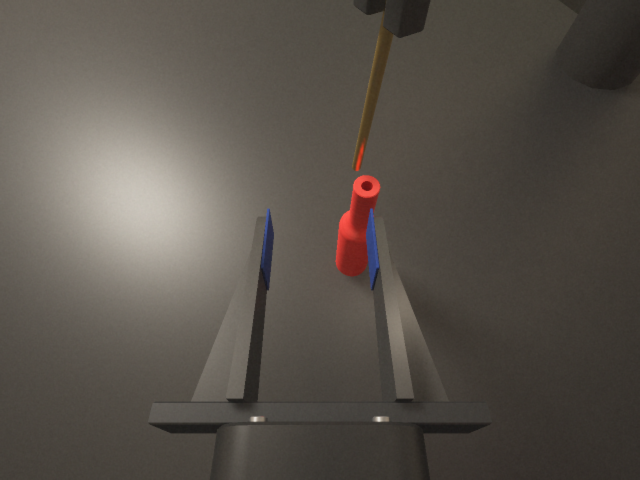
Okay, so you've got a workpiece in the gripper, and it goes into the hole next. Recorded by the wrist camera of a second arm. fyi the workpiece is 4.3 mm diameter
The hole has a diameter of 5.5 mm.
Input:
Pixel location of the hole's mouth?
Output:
[367, 185]
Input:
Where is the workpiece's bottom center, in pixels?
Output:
[356, 166]
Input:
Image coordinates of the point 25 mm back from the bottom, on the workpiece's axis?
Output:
[363, 134]
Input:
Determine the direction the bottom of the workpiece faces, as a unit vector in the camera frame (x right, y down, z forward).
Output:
[-0.03, 0.35, 0.94]
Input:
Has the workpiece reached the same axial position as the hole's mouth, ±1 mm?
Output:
yes
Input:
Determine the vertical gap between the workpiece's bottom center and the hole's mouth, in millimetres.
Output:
0.5
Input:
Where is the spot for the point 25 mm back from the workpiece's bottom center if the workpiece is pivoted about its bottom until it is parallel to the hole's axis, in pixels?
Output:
[361, 130]
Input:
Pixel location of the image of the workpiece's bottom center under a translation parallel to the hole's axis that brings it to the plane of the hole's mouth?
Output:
[356, 167]
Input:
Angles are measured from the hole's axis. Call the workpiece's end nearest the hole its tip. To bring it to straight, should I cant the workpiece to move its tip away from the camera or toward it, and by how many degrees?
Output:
Tip toward the camera, 4°
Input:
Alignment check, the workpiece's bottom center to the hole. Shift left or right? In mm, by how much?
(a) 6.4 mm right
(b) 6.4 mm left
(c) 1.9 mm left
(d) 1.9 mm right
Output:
a
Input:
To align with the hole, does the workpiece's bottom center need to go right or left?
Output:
right
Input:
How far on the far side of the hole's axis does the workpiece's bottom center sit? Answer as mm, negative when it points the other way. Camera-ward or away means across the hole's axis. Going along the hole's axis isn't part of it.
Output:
9.3
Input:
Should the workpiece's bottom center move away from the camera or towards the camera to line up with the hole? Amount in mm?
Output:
9.3 mm towards
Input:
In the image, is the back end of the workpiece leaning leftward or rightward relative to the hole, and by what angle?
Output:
Rightward, 3°
